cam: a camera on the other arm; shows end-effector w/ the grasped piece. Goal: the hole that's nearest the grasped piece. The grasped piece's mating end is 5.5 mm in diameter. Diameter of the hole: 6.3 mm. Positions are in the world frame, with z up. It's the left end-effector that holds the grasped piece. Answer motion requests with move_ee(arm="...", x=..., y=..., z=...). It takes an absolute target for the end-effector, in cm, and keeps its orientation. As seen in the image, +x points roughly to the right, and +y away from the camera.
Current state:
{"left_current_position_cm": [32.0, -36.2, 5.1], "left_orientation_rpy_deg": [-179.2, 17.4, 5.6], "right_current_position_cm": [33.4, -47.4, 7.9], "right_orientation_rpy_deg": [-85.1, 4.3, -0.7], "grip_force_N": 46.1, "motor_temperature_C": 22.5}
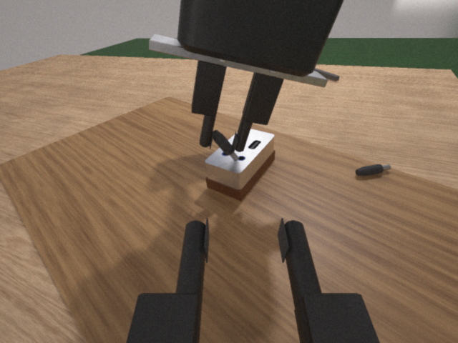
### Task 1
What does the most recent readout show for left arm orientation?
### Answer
[-179.2, 17.4, 5.6]

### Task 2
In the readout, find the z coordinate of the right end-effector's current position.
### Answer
7.9

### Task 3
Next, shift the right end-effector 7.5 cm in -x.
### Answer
move_ee(arm="right", x=25.9, y=-47.4, z=7.9)
